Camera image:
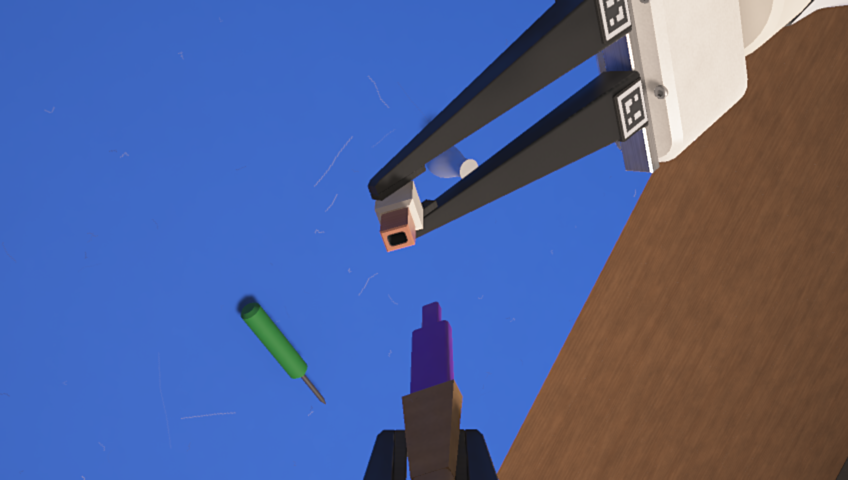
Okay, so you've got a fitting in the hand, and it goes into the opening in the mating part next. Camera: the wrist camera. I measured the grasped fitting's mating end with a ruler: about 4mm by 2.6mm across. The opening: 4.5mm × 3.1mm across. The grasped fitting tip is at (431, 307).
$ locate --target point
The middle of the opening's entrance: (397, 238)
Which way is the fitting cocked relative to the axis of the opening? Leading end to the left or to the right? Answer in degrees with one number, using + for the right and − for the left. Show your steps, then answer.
Leading end at (431, 307)
30 mm back along its center line: (432, 393)
If it were straight, that would be at (432, 392)
The difference has a component of 0.8 px to the left
At about 5.27 px/mm, that's 0.8 / 5.27 = 0.2 mm
Its tail end leans asin(0.2 / 30) = 0° that way
=> 0

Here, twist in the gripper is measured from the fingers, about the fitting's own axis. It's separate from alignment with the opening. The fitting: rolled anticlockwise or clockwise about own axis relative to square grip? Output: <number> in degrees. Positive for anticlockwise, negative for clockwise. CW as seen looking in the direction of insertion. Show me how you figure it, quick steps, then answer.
Across its leading end, its midline runs from (423, 310) to (439, 304)
Square in the fingers, that would run from (422, 307) to (440, 307)
So it's rolled about 22° anticlockwise
=> 22

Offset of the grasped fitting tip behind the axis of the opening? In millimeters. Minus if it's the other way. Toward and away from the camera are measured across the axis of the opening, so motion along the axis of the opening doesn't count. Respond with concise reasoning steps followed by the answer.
Leading end at (431, 307), opening at (397, 238)
Gap along the axis ≈ 24.9 mm
Pushed straight in, it lands at (430, 254)
Its miss has a component of 14.6 px away from the viewer
Scale that way ≈ 3.54 px/mm
Offset = 14.6 / 3.54 = 4.1 mm
=> 4.1

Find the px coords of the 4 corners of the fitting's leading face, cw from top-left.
(421, 306), (437, 300), (442, 309), (425, 315)

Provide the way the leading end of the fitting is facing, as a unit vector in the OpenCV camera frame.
[0.01, -0.48, 0.88]

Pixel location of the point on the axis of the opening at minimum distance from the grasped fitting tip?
(394, 291)
